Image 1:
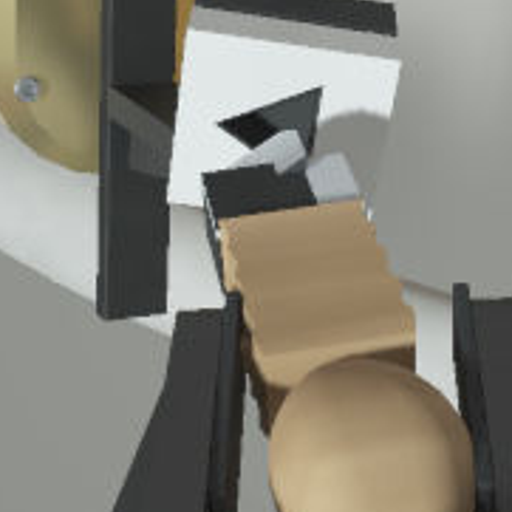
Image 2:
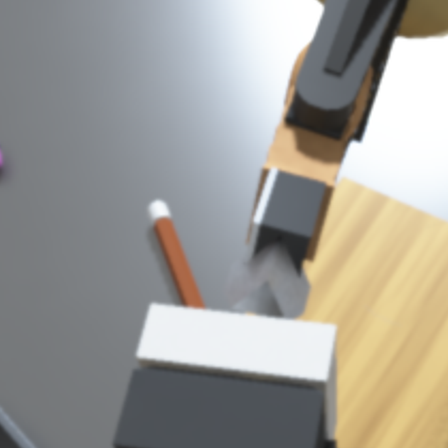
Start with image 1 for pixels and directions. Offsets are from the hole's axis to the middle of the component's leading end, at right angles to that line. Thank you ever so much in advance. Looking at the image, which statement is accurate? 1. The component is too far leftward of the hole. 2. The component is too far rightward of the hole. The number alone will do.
1
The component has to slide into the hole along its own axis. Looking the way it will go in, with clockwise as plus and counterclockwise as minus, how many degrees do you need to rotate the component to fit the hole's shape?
+11°
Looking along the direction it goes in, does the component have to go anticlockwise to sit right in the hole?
No
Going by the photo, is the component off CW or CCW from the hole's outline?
It's off 11° CCW.
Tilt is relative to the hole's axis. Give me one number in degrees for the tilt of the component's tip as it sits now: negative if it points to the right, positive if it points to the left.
+13°
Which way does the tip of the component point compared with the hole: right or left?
Left
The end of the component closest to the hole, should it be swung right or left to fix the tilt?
It should be swung right.
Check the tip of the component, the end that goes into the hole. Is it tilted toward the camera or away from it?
Toward the camera
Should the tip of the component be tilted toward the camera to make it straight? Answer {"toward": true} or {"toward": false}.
{"toward": false}
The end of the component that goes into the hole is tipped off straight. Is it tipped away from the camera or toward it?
toward
